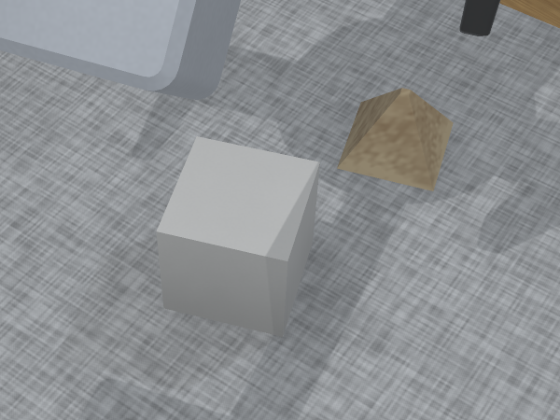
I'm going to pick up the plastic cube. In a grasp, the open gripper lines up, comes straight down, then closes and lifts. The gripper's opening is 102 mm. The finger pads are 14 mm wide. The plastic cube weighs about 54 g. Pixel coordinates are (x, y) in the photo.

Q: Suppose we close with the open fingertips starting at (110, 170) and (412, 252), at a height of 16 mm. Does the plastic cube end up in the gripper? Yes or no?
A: Yes
